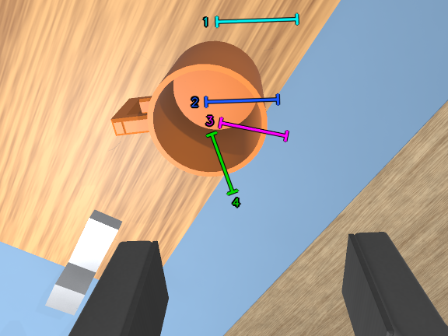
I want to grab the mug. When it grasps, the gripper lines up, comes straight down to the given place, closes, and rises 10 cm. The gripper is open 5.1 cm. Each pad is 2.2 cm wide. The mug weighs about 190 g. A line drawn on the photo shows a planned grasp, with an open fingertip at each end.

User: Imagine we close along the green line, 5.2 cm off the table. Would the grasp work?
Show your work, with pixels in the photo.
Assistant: Open fingertips: (211, 134) and (232, 192)
Way in: clear.
The fingers overlap it by 2.7 cm from their tips.
Width at the pads: 0.6 cm
Once gripped, the pads press on it about 10° from head-on.
Weight: about 190 g
Center of mass: (204, 102), 3.6 cm horizontally from the middle of where it's gripped
The pads can hold that.
Answer: Yes
